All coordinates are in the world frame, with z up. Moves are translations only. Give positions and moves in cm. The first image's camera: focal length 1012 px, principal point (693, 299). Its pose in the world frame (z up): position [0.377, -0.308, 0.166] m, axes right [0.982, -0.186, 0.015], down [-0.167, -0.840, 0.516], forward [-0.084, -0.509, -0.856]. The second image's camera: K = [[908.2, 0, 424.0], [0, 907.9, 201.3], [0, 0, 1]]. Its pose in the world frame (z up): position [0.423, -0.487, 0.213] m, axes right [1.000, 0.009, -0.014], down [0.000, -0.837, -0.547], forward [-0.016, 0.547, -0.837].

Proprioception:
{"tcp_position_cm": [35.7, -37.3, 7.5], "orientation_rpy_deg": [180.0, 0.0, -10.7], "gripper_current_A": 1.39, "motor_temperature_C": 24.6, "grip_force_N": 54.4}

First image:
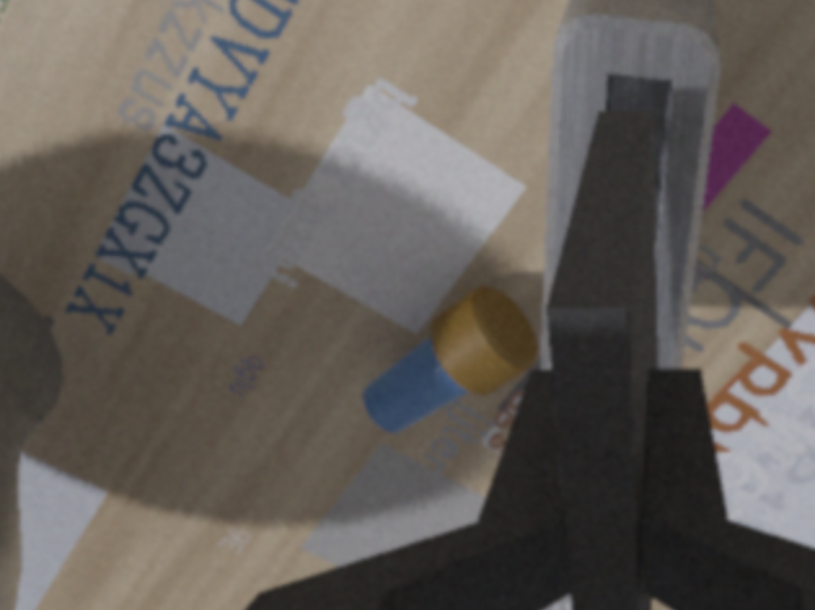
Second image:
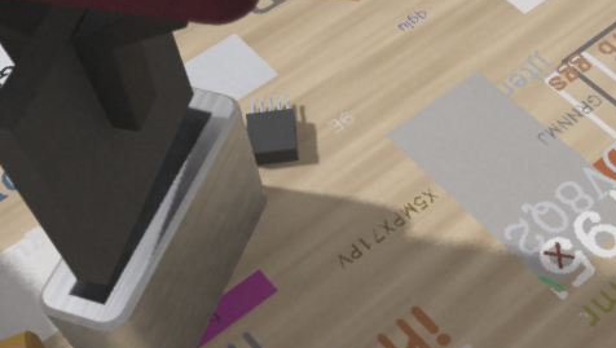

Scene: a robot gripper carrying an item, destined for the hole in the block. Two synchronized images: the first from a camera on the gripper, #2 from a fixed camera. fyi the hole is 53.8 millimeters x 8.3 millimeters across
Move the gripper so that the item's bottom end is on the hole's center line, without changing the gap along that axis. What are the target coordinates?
[35.6, -37.2, 7.5]

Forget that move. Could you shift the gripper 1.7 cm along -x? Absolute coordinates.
[34.0, -37.3, 7.5]
